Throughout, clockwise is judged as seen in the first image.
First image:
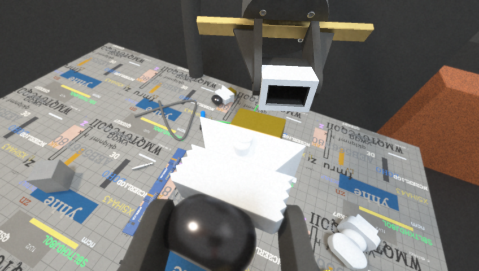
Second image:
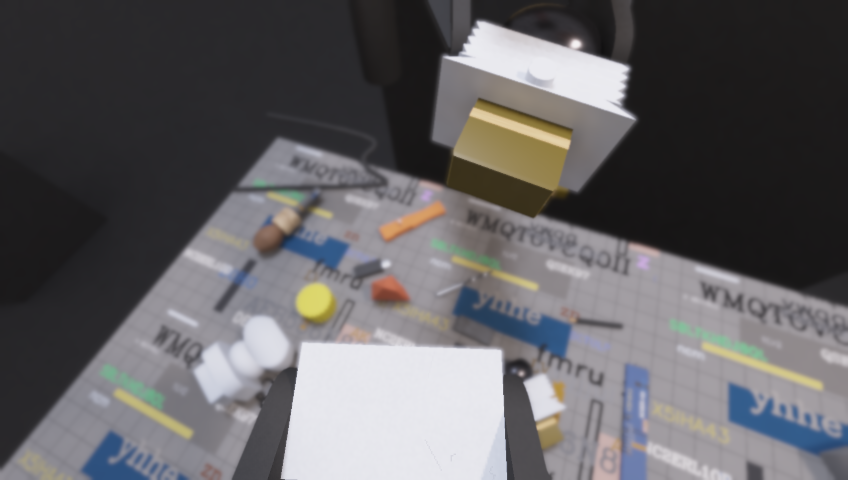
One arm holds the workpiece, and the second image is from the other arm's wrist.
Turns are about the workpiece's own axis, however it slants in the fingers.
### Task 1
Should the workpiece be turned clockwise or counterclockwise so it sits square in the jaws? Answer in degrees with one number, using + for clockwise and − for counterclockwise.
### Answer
+3.5
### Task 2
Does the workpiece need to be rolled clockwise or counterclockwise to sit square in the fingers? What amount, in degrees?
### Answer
Clockwise, 3.5°
